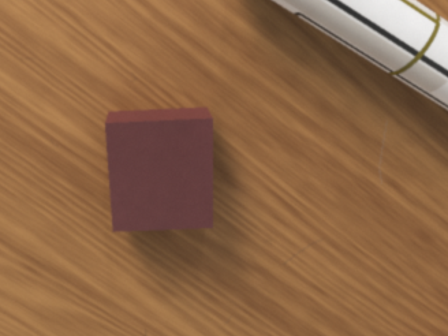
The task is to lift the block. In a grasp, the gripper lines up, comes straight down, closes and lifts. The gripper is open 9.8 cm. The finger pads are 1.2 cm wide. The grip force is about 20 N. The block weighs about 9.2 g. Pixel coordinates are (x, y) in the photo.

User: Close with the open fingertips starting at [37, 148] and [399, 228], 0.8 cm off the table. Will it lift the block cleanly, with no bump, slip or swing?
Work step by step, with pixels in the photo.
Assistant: Way in: clear.
The fingers overlap it by 0.5 cm from their tips.
Width at the pads: 2.5 cm
Once gripped, the pads press on it head-on.
Weight: about 9.2 g
Center of mass: [160, 169], 0.1 cm horizontally from the middle of where it's gripped
The pads can hold that.
Answer: Yes.
